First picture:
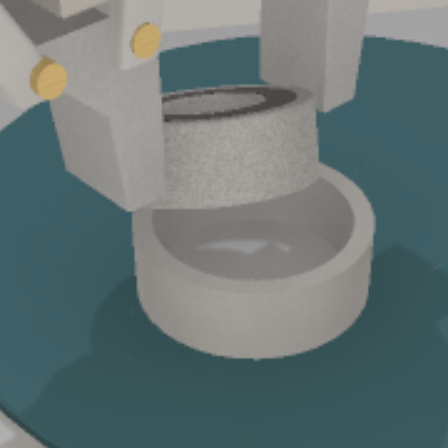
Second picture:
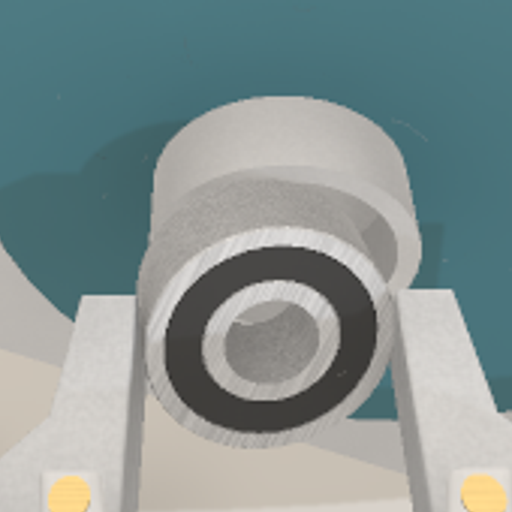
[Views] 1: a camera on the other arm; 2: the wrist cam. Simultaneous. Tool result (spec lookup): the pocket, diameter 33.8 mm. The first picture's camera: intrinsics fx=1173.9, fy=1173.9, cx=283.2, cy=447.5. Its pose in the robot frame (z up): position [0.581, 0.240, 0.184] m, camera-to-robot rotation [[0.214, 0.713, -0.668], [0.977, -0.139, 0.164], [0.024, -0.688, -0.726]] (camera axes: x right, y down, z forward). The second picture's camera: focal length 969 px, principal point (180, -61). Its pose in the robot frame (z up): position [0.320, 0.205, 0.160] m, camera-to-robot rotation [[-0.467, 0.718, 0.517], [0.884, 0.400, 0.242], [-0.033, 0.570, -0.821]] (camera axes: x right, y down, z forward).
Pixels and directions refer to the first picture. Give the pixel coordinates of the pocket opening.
(253, 217)
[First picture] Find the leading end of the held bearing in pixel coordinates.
(217, 182)
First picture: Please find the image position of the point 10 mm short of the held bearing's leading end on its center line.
(211, 119)
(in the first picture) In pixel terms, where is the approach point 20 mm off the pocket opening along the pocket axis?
(254, 109)
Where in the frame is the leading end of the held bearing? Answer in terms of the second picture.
(253, 285)
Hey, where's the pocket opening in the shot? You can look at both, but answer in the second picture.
(283, 258)
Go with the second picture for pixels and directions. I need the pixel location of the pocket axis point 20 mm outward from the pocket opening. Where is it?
(292, 385)
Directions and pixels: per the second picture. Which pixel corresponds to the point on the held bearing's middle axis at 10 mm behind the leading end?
(268, 330)
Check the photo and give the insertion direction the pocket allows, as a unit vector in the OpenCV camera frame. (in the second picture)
[0.03, -0.57, 0.82]
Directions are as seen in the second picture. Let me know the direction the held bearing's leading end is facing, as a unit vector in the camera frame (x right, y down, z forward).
[-0.11, -0.25, 0.96]
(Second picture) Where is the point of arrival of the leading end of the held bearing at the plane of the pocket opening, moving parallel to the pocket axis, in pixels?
(252, 243)
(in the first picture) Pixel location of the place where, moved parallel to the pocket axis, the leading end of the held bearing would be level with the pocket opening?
(218, 218)
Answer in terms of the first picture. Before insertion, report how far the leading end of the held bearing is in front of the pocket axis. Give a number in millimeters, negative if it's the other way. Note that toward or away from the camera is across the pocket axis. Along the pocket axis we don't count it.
0.4
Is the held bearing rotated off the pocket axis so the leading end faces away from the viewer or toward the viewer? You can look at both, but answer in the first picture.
Toward
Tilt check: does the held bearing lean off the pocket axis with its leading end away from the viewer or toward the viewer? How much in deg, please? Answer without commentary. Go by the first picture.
21.0 degrees toward
